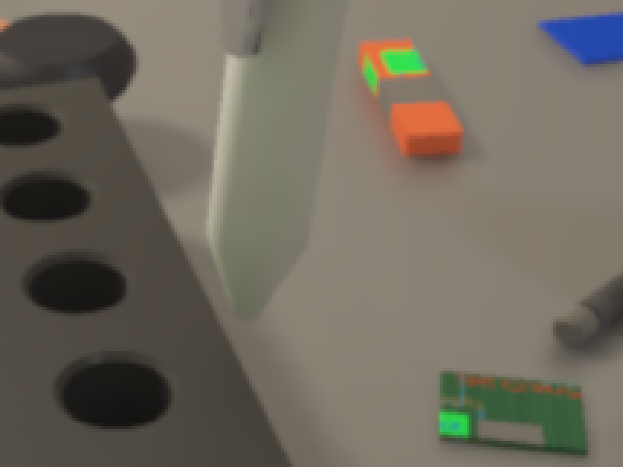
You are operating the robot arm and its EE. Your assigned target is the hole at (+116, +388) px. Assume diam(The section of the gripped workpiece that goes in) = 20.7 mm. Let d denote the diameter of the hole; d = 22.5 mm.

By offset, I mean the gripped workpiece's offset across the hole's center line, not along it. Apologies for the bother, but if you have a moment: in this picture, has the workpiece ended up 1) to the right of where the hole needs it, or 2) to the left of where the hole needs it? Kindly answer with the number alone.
1
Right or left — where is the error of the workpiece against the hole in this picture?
Right
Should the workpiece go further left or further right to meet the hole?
left
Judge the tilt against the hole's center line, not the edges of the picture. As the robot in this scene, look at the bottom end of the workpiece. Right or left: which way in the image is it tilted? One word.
left
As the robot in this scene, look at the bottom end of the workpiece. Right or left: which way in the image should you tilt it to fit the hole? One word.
right
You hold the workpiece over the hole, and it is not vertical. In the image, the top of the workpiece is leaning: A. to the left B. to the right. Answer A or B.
B
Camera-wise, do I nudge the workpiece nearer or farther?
nearer
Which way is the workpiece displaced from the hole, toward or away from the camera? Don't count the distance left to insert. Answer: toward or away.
away
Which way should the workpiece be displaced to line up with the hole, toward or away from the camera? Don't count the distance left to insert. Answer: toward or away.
toward
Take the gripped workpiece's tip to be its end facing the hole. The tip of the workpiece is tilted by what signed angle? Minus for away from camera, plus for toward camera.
+4°
